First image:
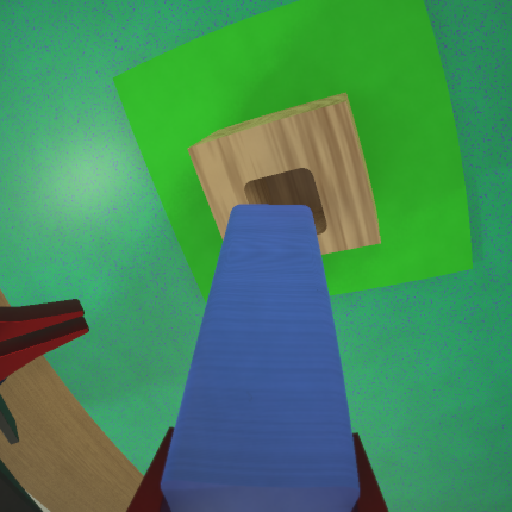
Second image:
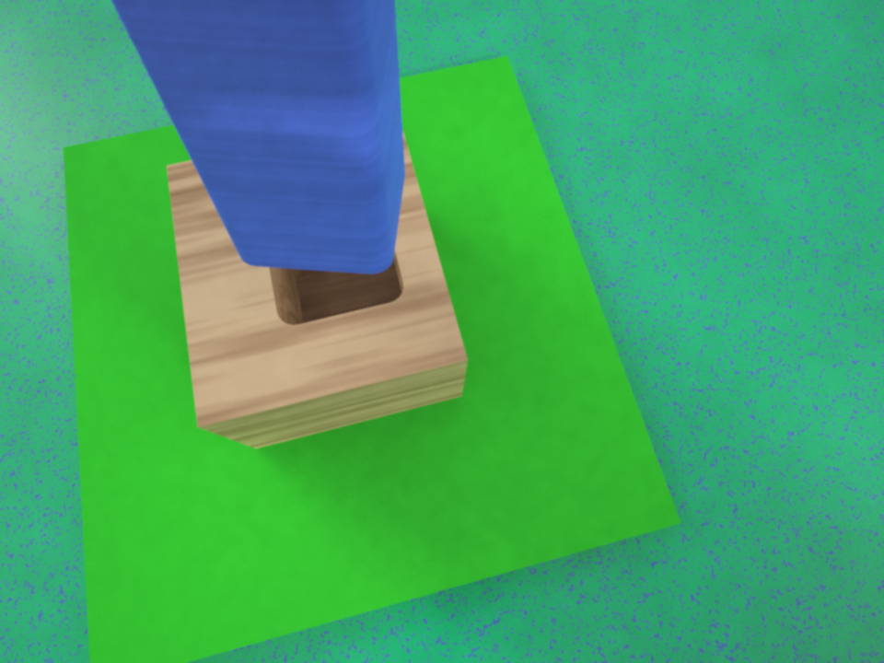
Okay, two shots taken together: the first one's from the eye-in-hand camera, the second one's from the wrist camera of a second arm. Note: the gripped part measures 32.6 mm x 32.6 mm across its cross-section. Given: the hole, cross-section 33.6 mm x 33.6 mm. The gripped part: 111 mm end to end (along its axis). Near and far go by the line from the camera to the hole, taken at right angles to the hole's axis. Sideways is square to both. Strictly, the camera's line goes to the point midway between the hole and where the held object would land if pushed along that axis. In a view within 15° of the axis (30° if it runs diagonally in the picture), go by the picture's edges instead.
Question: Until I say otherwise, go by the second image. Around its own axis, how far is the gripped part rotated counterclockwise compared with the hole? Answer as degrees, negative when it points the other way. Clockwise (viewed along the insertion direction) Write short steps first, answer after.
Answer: Across its leading end, its midline runs from (253, 204) to (399, 214)
Matched to the hole, that would run from (251, 223) to (398, 196)
So it's rolled about 19° clockwise
So: -19
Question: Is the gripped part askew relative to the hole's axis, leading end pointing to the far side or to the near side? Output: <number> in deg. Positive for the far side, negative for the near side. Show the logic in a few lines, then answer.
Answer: If it were straight, the gripped part would be seen about 33° from end-on
It's seen about 42° from end-on
Its tail end leans 42 - 33 = 9° to the far side, so its leading end points to the near side
So: -9
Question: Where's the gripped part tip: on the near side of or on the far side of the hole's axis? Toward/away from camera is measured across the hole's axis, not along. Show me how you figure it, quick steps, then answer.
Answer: The second image: leading end at (326, 209), hole at (331, 256)
The first image: leading end at (271, 241), hole at (285, 207)
Let g be the gap along the axis, d the offset away from the second image's camera, and s the offset to the right in the second image
s ≈ 2.9 mm
In the second image it looks 9.9 mm out along the axis: 0.47 g + 0.88 d - 0.02 s = 9.9
In the first image it looks 15.0 mm out along the axis: 0.41 g - 0.66 d + 0.63 s = 15.0
Solving: g = 27.1 mm, d = -3.1 mm
So: near side
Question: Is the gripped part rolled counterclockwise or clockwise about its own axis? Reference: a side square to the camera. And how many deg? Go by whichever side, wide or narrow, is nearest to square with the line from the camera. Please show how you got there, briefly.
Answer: Across its leading end, its midline runs from (253, 204) to (399, 214)
Square to the camera, that would run from (251, 225) to (397, 194)
So it's rolled about 20° clockwise
So: clockwise, 20°
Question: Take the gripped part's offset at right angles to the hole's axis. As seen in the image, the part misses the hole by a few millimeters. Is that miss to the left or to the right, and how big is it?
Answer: To the right, 2.9 mm
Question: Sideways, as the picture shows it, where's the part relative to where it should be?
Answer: Too far right
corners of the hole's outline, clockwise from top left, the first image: (241, 183), (310, 165), (329, 232), (263, 245)
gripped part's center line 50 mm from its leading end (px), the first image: (268, 319)
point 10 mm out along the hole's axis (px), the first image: (282, 216)
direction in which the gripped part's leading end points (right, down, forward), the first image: [0.08, -0.43, 0.90]
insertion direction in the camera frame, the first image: [0.26, -0.42, 0.87]
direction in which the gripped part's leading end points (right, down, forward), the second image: [-0.01, 0.48, 0.87]
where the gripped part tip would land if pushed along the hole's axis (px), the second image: (346, 262)
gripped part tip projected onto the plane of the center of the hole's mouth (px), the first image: (282, 215)
